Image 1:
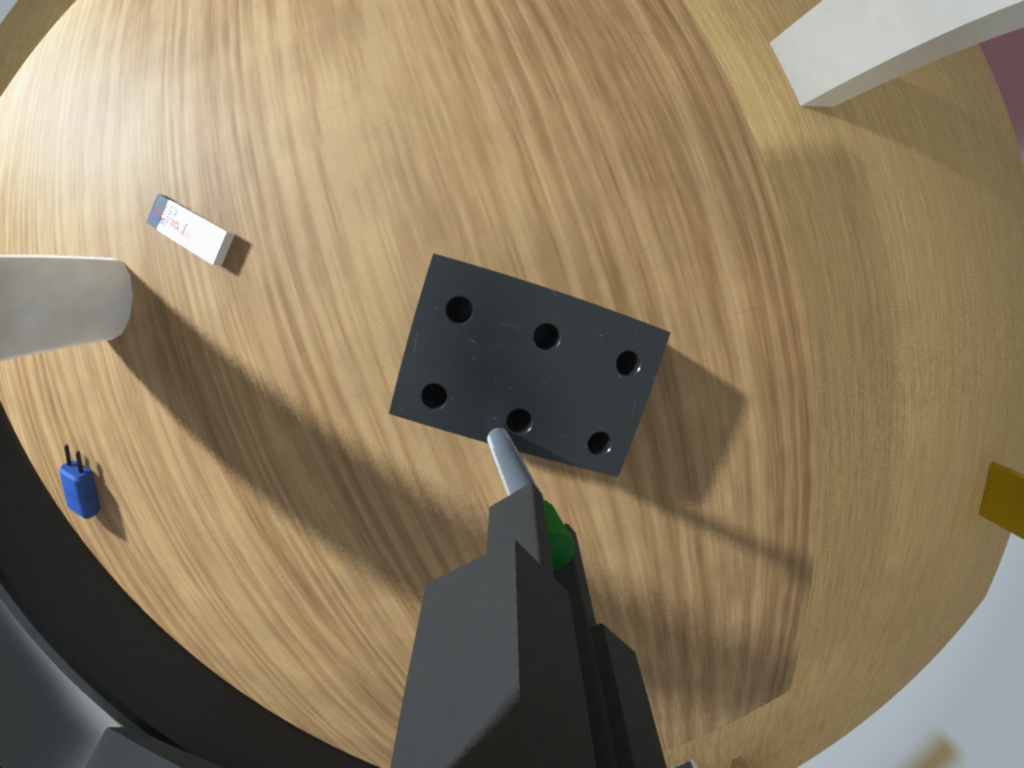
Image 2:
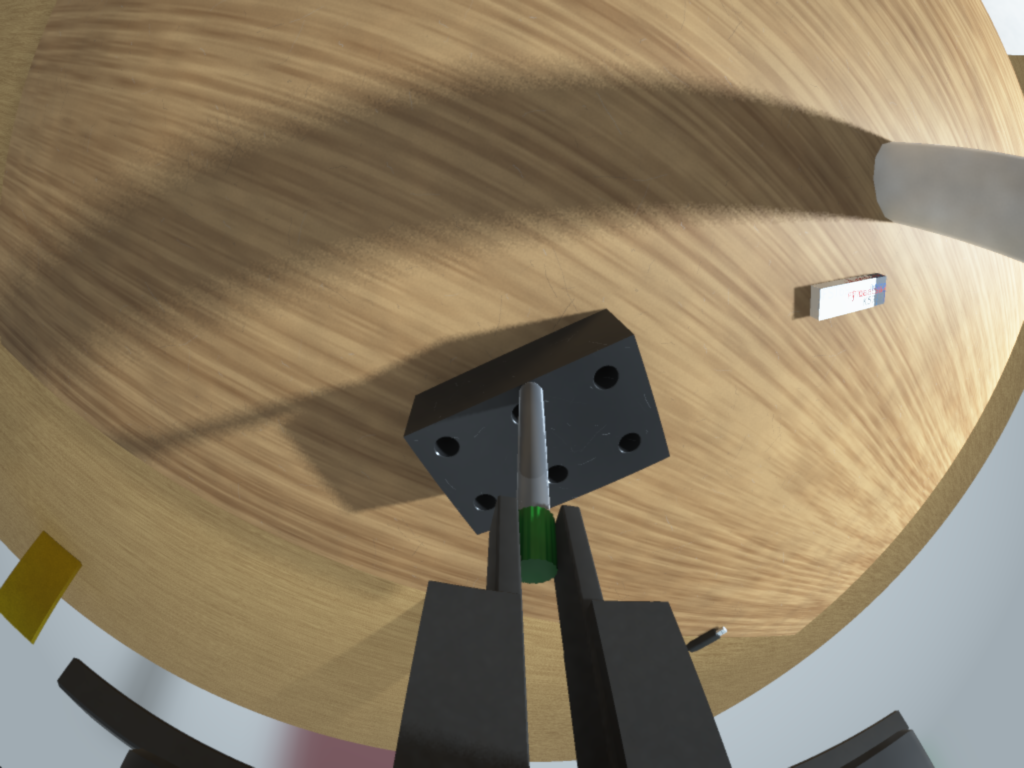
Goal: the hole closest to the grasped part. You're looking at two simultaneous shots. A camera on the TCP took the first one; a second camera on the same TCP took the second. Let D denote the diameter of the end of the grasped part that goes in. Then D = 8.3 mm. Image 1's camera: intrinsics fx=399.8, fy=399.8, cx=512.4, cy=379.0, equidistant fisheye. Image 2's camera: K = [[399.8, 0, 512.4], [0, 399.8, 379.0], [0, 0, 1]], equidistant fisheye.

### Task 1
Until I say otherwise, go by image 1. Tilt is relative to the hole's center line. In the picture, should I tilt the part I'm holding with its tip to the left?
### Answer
No
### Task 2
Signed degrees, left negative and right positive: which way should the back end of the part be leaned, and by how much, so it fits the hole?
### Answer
-7°
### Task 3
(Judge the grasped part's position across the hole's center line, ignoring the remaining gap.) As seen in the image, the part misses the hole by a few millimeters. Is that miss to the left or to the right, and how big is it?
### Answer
To the left, 8.9 mm
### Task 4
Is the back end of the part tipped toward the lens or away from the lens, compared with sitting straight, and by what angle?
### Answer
Away from the lens, 2°
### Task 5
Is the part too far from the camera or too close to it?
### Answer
Too far from the camera, by 4.7 mm.
